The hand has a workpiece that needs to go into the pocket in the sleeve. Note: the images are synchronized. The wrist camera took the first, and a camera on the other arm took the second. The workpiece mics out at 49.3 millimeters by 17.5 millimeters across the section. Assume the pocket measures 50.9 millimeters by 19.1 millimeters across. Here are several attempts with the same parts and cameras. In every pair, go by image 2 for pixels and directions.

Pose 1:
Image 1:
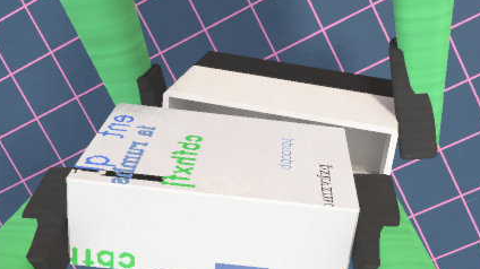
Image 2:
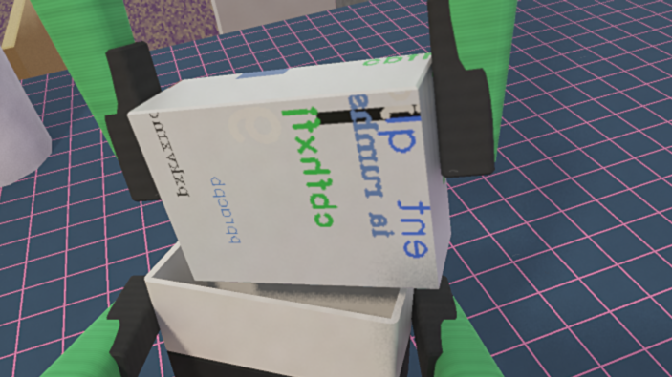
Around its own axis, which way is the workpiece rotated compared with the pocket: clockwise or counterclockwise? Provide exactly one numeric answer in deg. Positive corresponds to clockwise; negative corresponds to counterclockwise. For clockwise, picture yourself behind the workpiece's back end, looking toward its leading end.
0

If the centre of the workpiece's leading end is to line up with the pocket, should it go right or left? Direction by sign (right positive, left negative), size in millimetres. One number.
-8.3

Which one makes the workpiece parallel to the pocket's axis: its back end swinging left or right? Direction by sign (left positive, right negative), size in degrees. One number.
-8
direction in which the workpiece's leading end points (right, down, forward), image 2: [0.18, 0.83, 0.53]
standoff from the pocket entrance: 4.8 mm

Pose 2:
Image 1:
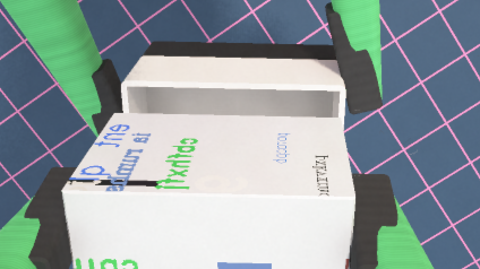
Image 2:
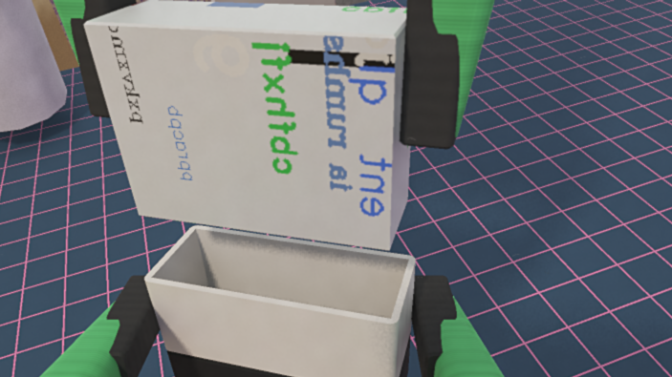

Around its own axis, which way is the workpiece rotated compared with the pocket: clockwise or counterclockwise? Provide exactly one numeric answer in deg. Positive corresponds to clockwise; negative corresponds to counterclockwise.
0

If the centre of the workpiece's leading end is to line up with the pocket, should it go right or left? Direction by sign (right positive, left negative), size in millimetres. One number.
0.0

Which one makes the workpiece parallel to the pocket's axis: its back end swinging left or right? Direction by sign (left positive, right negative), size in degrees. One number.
0
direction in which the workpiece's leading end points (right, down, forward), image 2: [0.03, 0.82, 0.58]
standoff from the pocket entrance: 14.6 mm
